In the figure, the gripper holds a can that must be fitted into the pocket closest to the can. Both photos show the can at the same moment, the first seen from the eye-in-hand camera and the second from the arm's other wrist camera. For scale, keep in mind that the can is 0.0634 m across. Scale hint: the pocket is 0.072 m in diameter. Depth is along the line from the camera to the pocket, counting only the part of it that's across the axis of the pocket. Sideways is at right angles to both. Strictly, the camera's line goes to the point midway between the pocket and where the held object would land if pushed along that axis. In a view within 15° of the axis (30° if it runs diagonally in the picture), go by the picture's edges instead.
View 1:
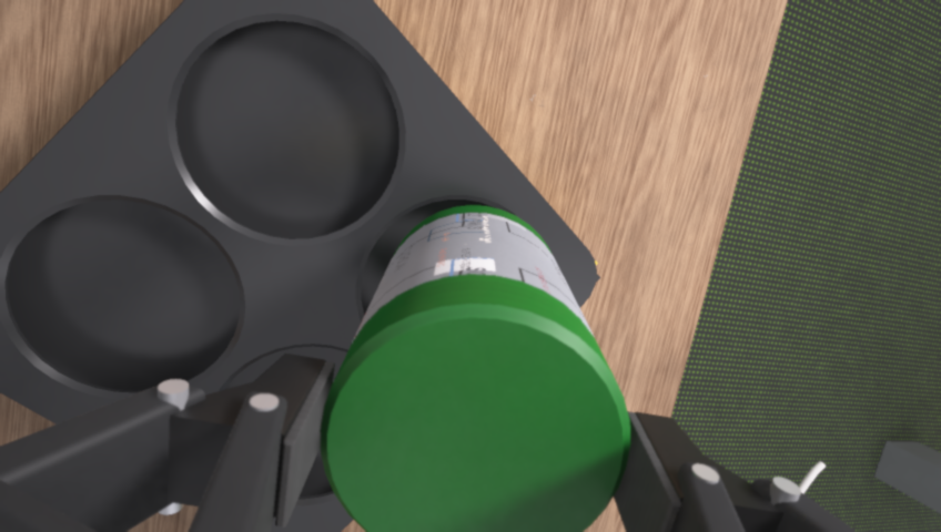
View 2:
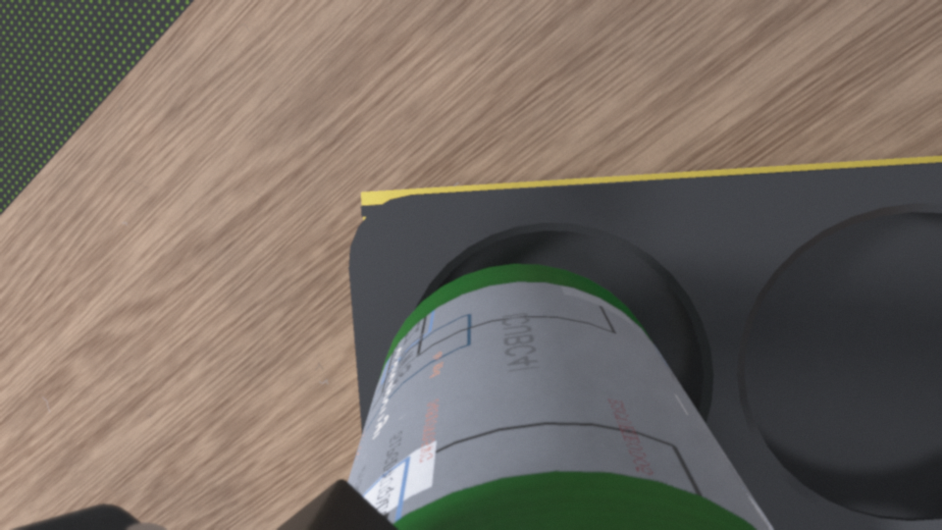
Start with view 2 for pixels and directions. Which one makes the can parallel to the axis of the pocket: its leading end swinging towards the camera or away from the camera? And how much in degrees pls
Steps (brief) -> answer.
Leading end at (519, 393)
30 mm back along its center line: (529, 468)
If it were straight, that would be at (504, 441)
The difference has a component of 20.0 px away from the camera
At about 5.09 px/mm, that's 20.0 / 5.09 = 3.9 mm
Its back end leans asin(3.9 / 30) = 7° that way, so its leading end points towards the camera
Answer: Away, 7 degrees
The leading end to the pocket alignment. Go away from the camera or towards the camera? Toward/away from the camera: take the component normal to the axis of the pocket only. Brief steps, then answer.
View 2: leading end at (519, 393), pocket at (552, 377)
View 1: leading end at (473, 288), pocket at (454, 290)
Let g be the gap along the axis, d the offset away from view 2's camera, and s the offset to the right in view 2
s ≈ -6.4 mm
In view 2 it looks 5.1 mm out along the axis: 0.28 g + 0.96 d + 0.07 s = 5.1
In view 1 it looks 2.9 mm out along the axis: 0.42 g - 0.91 d - 0.02 s = 2.9
Solving: g = 11.7 mm, d = 2.4 mm
Answer: Towards
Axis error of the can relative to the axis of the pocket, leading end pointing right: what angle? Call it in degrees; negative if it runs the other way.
-11
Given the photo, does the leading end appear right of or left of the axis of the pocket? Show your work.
Leading end at (519, 393), pocket at (552, 377)
Gap along the axis ≈ 11.8 mm
Pushed straight in, it lands at (524, 379)
Its miss has a component of 26.4 px left
Scale that way ≈ 4.09 px/mm
Offset = 26.4 / 4.09 = 6.5 mm
Answer: Left
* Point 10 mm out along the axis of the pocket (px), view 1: (459, 299)
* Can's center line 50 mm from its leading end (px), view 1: (473, 347)
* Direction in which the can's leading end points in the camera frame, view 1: [0.00, -0.30, 0.95]
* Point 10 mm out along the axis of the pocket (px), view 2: (549, 389)
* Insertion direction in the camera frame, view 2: [0.16, -0.11, 0.98]
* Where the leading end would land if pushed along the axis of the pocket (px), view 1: (465, 277)
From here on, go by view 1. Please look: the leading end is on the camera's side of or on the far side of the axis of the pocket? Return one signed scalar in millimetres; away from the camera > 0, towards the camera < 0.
-2.0
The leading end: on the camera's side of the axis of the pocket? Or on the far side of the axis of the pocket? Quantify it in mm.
Camera's side, 2.0 mm
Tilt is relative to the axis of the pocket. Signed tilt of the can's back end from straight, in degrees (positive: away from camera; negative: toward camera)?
-8°
